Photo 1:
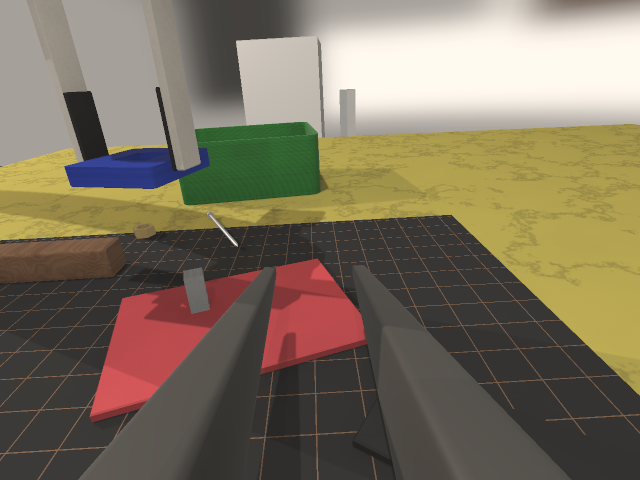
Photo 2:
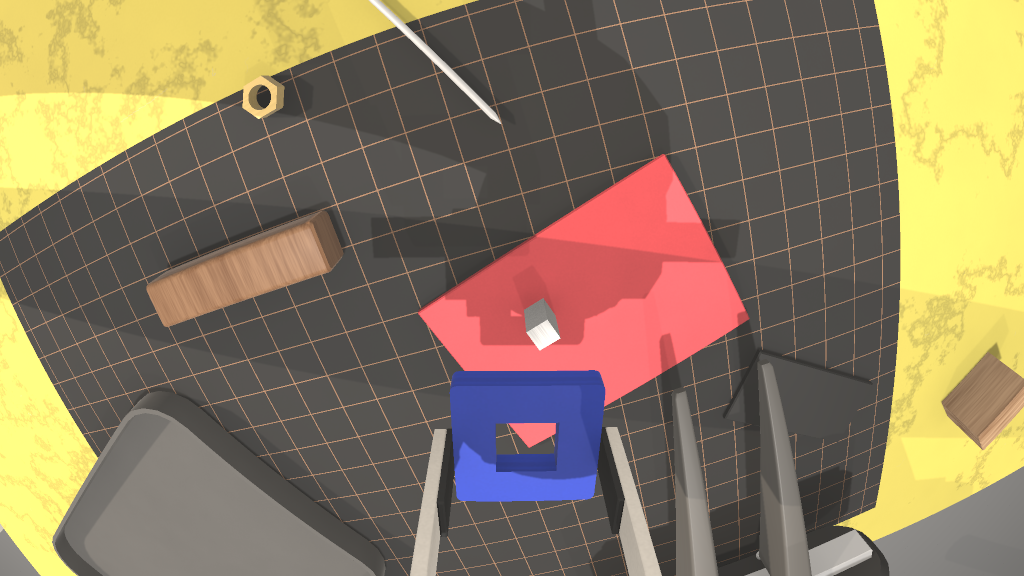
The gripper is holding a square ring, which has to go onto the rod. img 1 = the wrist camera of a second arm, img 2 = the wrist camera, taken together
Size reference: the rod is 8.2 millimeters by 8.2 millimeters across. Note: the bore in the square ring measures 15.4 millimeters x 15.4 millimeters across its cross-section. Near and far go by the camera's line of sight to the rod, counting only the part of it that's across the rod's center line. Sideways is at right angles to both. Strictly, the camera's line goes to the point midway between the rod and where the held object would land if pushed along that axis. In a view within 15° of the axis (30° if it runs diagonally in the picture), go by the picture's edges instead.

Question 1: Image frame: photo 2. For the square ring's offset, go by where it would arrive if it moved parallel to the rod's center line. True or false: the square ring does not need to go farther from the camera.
True
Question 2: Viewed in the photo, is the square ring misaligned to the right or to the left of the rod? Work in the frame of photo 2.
Left
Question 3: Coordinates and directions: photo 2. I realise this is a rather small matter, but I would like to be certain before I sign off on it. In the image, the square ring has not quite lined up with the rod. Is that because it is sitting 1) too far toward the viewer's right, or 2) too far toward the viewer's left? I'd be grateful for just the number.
2
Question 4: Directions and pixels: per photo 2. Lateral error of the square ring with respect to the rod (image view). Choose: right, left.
Left
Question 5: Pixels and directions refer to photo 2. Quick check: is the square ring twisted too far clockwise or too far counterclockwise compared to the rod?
clockwise
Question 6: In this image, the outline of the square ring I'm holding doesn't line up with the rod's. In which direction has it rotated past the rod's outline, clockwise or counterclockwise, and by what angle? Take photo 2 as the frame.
Clockwise, 34°.
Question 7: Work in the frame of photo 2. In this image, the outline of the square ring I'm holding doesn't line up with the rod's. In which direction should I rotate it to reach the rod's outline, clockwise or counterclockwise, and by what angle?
Counterclockwise, 34°.
